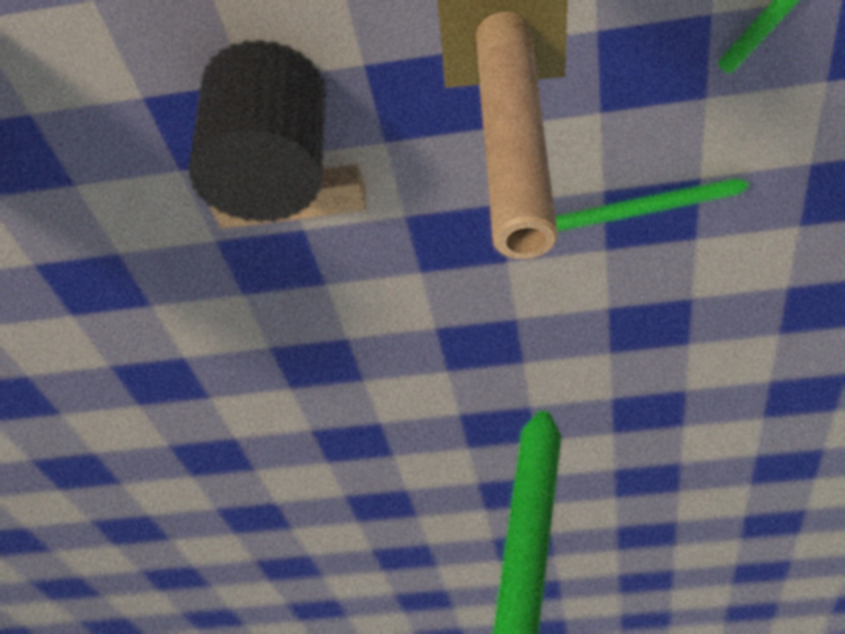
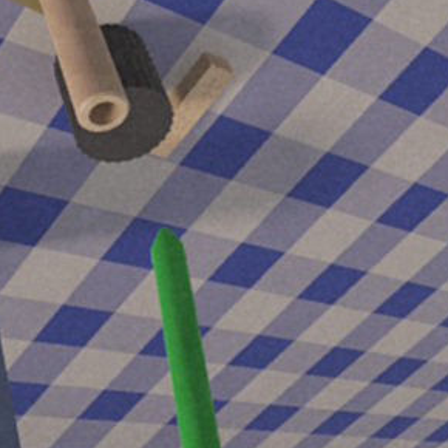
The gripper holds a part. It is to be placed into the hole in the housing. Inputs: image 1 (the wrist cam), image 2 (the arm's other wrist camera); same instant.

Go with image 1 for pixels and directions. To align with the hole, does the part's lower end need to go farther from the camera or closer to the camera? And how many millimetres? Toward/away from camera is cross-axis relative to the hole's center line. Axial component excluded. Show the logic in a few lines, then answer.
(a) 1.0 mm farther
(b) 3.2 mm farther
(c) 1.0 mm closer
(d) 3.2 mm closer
Image 1: leading end at (544, 414), hole at (525, 240)
Image 2: leading end at (164, 230), hole at (104, 113)
Let g be the gap along the axis, d the offset away from image 1's camera, and s the offset to the right in image 1
s ≈ 0.0 mm
In image 1 it looks 17.4 mm out along the axis: 0.77 g + 0.64 d = 17.4
In image 2 it looks 2.2 mm across the axis (right is positive): 0.68 d + 0.73 s = 2.2
Solving: g = 19.9 mm, d = 3.2 mm
=> d
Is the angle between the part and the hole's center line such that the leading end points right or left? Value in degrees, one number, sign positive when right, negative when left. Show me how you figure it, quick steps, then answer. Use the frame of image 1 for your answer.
Leading end at (544, 414)
20 mm back along its center line: (519, 605)
If it were straight, that would be at (565, 607)
The difference has a component of 45.1 px left
At about 11.23 px/mm, that's 45.1 / 11.23 = 4.0 mm
Its back end leans asin(4.0 / 20) = 12° that way, so its leading end points right
=> 12
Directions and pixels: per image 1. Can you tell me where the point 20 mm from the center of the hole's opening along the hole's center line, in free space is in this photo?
(542, 397)
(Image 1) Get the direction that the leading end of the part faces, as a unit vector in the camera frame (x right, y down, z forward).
[0.18, -0.81, 0.57]
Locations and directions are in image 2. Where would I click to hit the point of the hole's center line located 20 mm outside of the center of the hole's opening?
(143, 225)
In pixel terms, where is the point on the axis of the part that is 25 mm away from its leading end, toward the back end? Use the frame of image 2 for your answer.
(199, 436)
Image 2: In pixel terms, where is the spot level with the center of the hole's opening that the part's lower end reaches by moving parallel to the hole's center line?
(123, 120)
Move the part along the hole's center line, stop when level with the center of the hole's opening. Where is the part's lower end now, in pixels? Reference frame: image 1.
(527, 259)
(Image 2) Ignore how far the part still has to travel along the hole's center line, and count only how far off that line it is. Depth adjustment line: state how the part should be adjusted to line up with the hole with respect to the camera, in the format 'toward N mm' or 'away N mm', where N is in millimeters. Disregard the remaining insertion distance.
toward 2.4 mm
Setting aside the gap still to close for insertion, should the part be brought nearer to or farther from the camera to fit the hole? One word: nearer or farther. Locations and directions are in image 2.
nearer
